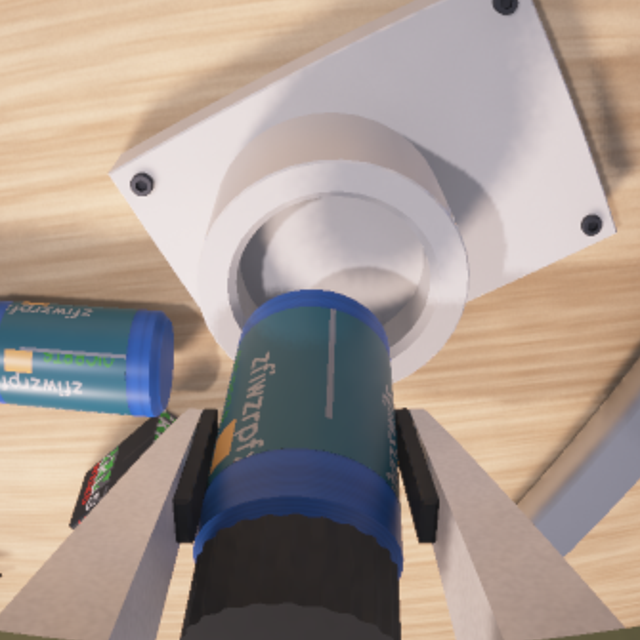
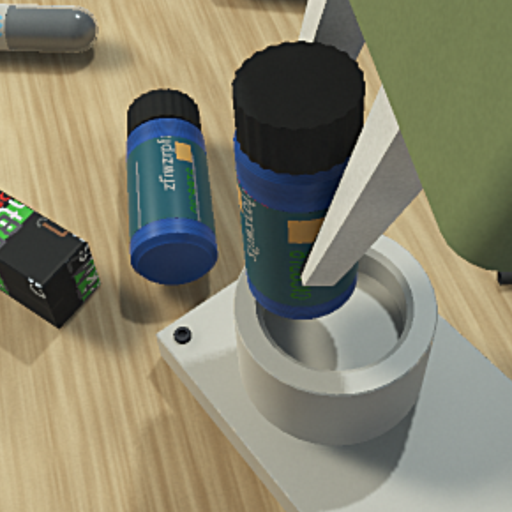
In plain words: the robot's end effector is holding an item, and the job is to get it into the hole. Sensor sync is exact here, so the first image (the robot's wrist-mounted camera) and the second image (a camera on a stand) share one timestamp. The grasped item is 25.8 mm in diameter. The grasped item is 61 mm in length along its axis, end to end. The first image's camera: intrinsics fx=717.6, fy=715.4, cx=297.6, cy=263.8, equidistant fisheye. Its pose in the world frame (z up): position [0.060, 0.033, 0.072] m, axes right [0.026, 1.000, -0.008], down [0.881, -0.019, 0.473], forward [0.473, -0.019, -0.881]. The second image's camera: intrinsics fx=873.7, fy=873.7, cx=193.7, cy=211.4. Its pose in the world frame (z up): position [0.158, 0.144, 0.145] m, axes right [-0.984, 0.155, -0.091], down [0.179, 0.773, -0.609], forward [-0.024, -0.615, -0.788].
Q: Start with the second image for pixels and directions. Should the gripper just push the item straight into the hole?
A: No. Swing the item's back end 3° towards the camera, pivoting on its leading end. Move the item 7.8 mm right. Then push it straight in.
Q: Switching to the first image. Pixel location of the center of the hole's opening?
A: (334, 290)
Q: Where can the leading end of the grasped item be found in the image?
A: (314, 347)
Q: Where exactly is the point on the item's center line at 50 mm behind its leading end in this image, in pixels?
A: (296, 584)
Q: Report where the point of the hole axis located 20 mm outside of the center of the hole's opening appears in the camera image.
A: (338, 356)
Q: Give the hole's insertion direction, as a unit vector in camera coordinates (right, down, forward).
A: [0.01, -0.47, 0.88]
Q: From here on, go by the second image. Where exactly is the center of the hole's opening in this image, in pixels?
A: (333, 302)
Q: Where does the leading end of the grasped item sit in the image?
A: (301, 278)
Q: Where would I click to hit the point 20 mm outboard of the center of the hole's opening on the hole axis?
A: (337, 255)
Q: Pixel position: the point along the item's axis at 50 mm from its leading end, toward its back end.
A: (298, 126)
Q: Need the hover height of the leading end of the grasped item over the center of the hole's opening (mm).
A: 7.3 mm
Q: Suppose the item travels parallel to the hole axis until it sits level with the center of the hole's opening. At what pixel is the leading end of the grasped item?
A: (301, 295)
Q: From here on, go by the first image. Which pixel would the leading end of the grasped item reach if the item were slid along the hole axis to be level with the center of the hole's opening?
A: (313, 324)
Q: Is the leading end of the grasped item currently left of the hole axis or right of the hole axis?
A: left
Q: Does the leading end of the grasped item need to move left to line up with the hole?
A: no
